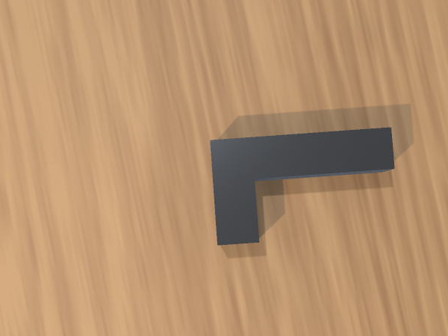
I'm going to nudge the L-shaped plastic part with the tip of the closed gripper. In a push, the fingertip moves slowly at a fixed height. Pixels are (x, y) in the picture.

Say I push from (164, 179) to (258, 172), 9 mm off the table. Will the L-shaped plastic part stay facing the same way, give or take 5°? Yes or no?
Yes

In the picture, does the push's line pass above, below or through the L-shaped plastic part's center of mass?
Through it

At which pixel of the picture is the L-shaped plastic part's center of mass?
(283, 171)
